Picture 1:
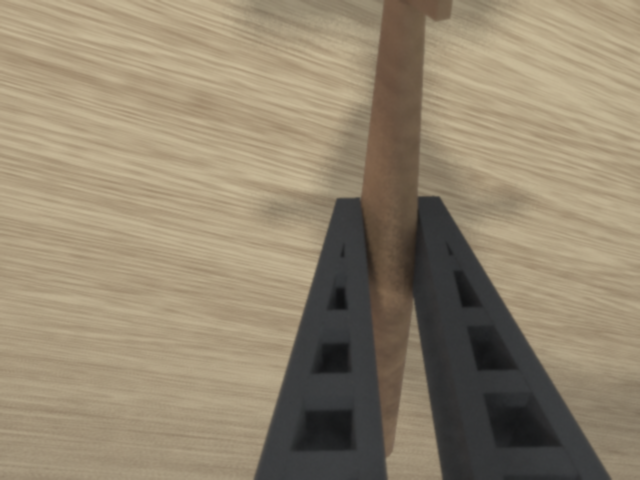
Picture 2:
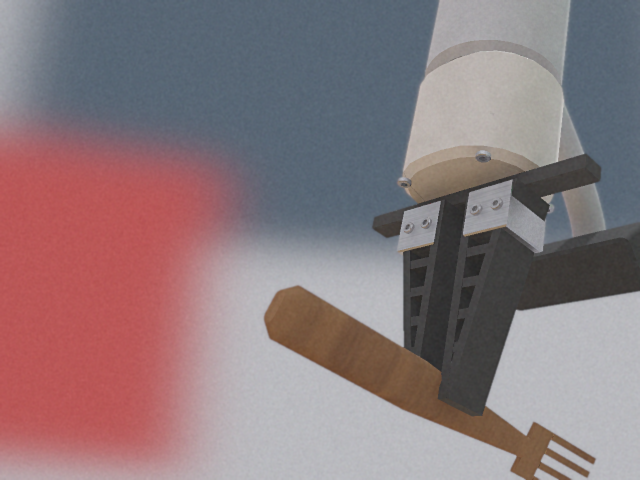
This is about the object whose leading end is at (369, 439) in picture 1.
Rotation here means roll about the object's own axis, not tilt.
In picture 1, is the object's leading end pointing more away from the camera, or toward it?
Away

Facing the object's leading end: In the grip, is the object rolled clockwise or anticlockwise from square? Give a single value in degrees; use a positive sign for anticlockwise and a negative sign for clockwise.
-22
